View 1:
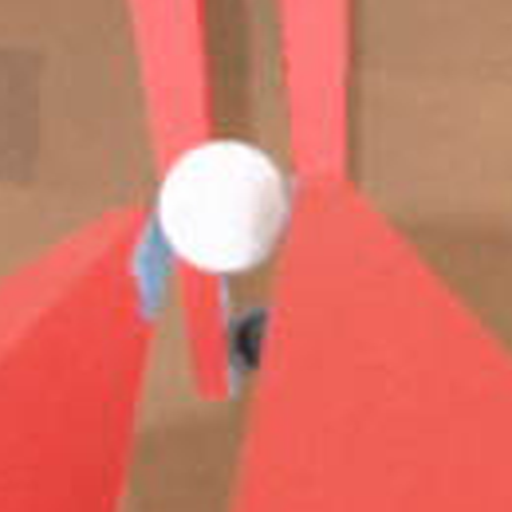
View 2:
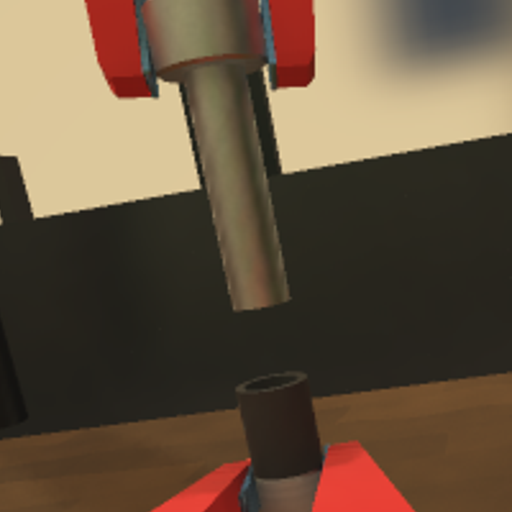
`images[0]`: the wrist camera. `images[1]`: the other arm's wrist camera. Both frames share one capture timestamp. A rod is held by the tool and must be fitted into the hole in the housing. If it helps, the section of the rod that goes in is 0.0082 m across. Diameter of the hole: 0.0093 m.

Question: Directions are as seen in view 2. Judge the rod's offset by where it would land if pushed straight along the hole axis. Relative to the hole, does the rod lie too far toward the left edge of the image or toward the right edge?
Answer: It lies too far toward the right edge.

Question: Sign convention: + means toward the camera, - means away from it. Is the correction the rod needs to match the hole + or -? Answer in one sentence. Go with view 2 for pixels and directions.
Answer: The correction is -.
